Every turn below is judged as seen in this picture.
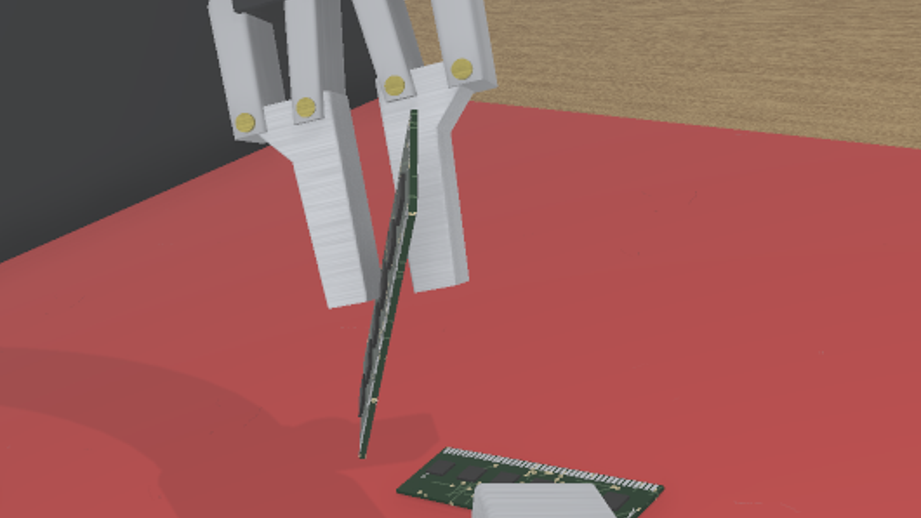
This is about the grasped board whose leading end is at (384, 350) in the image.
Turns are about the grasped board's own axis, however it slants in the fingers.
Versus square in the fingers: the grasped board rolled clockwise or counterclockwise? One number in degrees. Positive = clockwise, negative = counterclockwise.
24.0
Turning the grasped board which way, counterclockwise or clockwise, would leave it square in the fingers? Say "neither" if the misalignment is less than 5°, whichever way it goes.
counterclockwise
